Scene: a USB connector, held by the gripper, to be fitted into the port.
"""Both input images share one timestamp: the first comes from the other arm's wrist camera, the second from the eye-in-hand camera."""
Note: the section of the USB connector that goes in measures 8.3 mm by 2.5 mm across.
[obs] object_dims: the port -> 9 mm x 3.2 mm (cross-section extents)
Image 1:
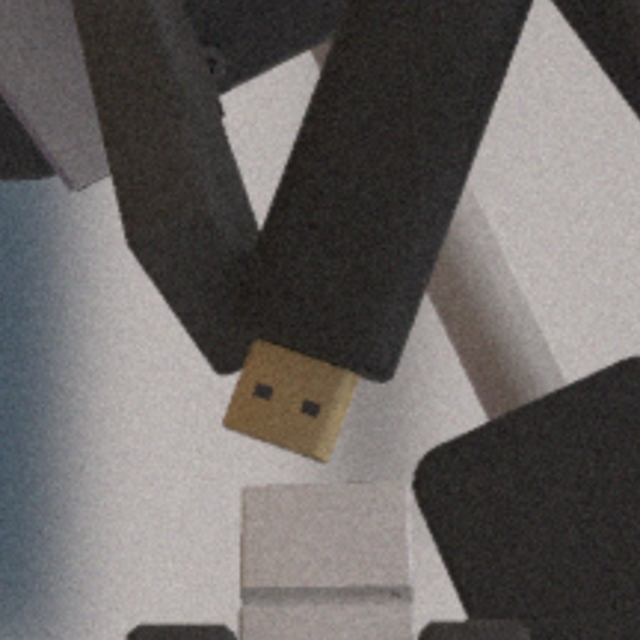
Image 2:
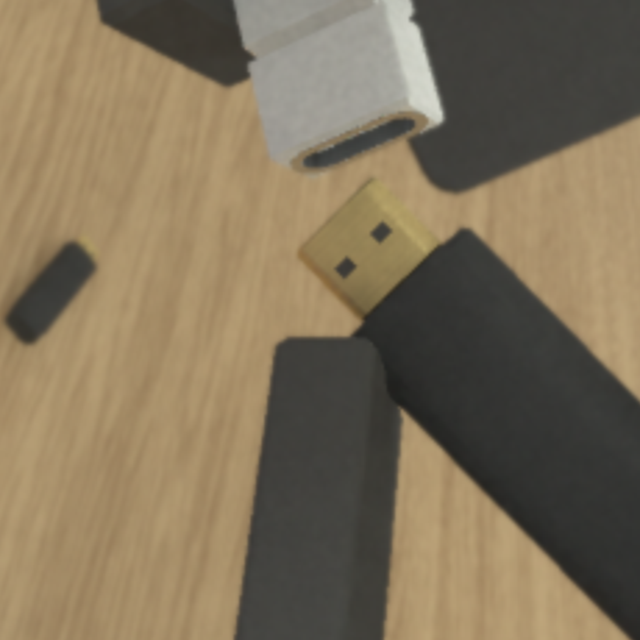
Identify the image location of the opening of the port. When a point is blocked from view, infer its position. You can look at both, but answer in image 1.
[325, 500]
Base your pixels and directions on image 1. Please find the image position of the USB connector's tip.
[273, 445]
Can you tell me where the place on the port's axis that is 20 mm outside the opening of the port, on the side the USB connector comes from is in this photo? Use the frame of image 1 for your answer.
[322, 274]
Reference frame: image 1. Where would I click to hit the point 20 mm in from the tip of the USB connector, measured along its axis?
[370, 187]
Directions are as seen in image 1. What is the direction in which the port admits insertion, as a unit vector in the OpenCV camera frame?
[0.01, 0.87, -0.49]
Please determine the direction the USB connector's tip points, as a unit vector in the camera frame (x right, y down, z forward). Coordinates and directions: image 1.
[-0.35, 0.94, -0.04]
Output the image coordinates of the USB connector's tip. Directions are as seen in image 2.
[334, 214]
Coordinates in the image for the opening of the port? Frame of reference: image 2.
[358, 143]
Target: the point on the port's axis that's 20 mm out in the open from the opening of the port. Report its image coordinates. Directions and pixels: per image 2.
[427, 409]
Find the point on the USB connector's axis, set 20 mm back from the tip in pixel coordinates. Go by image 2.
[528, 412]
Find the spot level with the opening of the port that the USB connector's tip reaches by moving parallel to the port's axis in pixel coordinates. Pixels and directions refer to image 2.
[322, 165]
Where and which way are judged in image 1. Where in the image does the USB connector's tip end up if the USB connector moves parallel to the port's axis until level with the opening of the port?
[273, 494]
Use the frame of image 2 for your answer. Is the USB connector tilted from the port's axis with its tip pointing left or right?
left
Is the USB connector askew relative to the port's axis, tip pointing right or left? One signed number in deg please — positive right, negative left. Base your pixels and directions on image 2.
-30
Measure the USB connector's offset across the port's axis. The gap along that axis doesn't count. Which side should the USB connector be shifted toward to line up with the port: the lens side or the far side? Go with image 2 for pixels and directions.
the lens side
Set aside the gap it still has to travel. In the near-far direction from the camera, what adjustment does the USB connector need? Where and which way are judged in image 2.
Move it nearer the camera.
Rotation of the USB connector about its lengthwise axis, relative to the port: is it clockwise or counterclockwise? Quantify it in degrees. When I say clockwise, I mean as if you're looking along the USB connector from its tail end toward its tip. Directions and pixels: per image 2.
4° clockwise
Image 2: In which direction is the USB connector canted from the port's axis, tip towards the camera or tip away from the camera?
towards
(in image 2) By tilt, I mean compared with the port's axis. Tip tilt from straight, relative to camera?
16° toward the camera.
